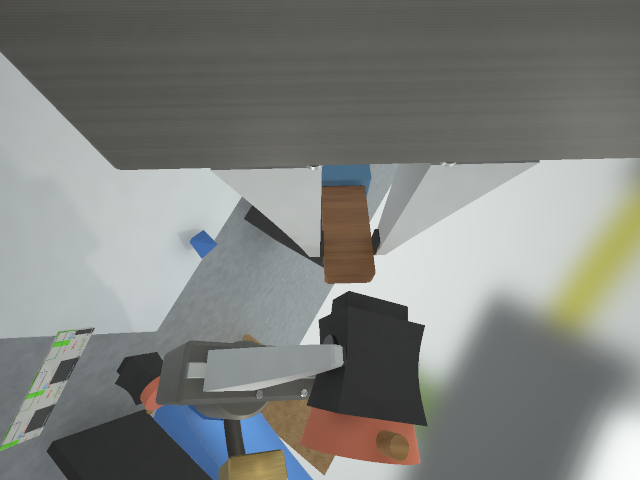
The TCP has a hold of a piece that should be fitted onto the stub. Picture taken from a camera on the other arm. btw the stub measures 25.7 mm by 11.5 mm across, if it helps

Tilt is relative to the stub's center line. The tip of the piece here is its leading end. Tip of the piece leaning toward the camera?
No
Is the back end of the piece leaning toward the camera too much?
Yes
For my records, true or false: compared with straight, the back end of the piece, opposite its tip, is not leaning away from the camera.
True
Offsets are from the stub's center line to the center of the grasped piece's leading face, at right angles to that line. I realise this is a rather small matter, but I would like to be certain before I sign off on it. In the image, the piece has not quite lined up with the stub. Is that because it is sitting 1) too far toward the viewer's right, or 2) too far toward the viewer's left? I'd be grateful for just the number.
1
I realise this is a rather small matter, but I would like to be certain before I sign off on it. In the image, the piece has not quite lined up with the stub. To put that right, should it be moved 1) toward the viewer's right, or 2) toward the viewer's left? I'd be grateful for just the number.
2
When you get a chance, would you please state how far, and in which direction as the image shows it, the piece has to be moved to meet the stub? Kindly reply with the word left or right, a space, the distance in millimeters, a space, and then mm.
left 9.3 mm
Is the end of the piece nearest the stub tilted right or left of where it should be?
right
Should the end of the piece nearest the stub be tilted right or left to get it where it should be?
left
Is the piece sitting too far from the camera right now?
Yes
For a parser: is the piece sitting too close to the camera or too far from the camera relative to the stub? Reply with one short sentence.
It is too far from the camera.
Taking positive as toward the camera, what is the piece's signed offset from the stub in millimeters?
-12.6 mm
